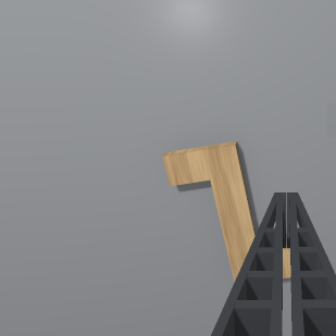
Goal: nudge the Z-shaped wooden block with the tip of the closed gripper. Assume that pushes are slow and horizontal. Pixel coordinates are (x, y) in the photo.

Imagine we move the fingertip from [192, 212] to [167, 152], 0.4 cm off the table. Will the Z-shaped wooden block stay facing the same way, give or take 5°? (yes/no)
no

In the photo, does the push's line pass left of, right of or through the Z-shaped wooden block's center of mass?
Left of it

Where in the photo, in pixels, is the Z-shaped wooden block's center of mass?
[236, 215]

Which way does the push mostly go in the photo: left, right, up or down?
up
